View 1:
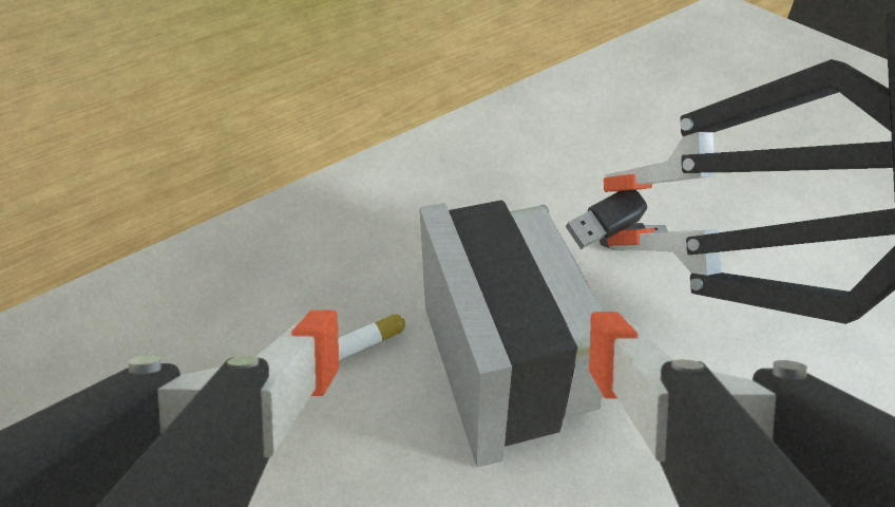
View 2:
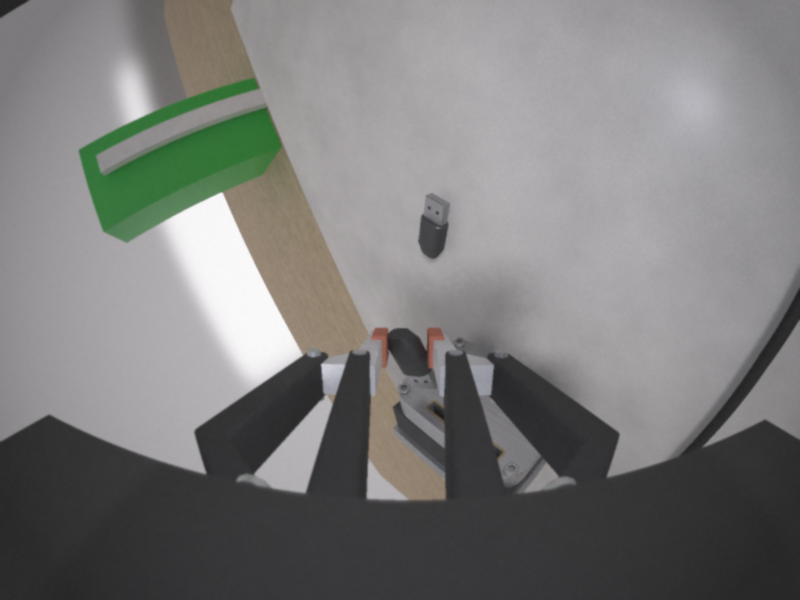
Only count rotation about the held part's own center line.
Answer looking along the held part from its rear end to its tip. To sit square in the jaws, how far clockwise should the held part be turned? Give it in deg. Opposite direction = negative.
-24

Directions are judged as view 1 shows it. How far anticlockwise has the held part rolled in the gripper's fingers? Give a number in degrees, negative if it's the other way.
24

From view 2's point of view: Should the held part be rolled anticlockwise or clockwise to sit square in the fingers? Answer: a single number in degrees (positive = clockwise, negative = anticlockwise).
-24

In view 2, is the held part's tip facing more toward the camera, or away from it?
away

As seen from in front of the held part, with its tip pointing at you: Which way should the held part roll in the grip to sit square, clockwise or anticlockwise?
clockwise
